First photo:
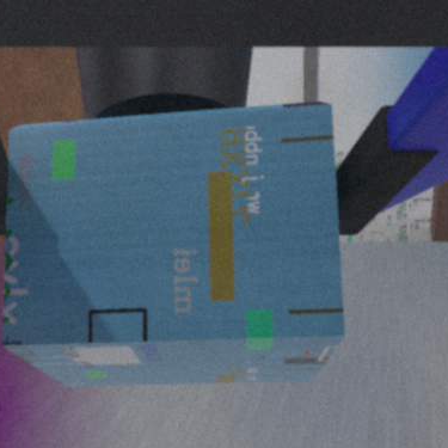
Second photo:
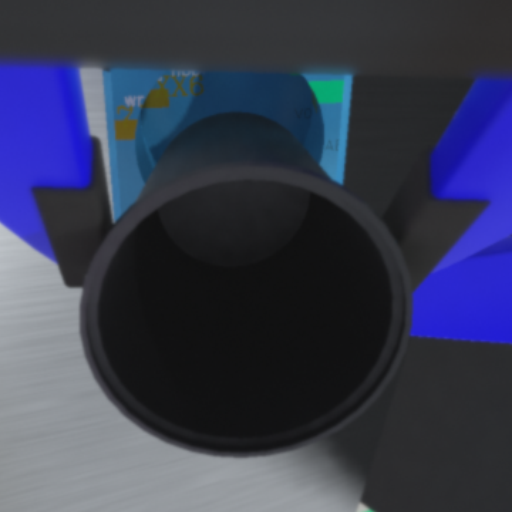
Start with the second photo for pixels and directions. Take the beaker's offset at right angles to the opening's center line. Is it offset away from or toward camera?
Away
